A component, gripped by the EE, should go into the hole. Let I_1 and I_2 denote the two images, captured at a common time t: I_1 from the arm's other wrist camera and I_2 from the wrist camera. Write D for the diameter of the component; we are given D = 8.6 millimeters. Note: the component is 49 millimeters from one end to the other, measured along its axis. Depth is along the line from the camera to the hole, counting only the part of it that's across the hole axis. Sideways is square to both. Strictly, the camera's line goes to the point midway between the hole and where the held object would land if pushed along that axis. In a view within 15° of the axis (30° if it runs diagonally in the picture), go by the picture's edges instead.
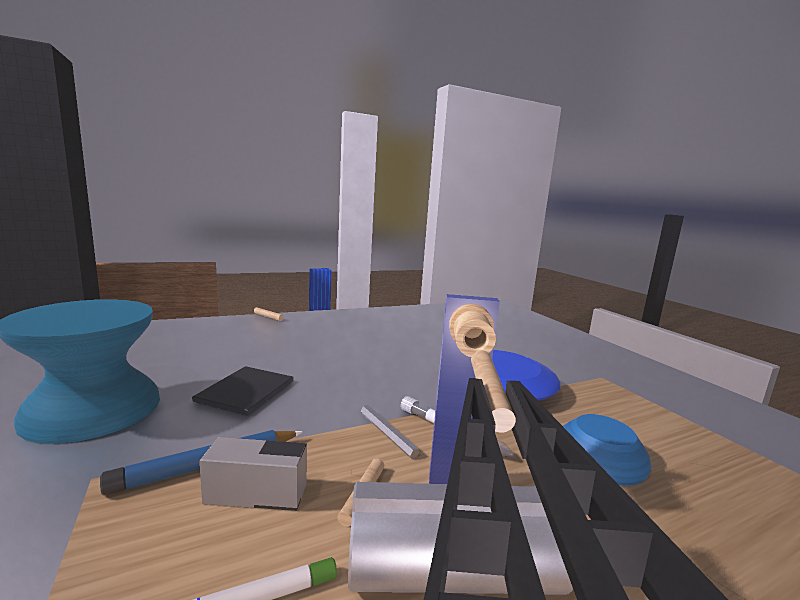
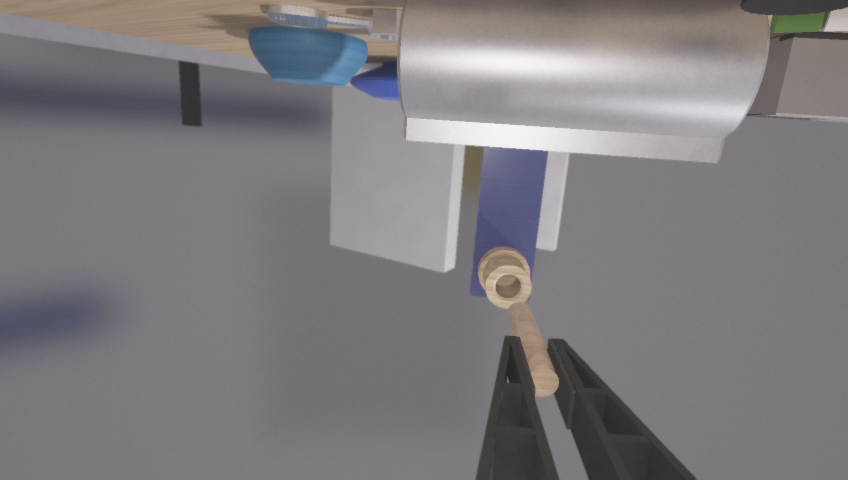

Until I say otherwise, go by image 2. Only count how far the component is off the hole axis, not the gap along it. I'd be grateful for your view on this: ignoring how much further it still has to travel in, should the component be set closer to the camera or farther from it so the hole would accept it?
closer
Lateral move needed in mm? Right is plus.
-0.7 mm
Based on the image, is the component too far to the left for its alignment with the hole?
No
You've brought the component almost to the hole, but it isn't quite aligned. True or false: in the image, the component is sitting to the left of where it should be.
False
